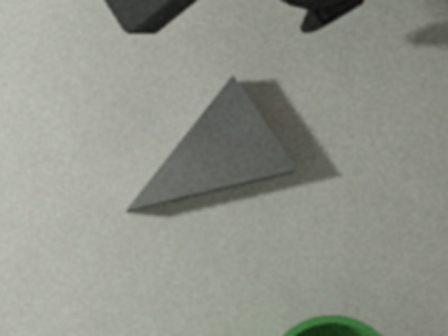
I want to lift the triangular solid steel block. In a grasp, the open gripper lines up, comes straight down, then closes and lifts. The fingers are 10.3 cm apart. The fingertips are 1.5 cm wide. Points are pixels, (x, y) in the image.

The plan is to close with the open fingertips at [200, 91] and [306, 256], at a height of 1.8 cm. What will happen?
The fingers miss it, and close on air.
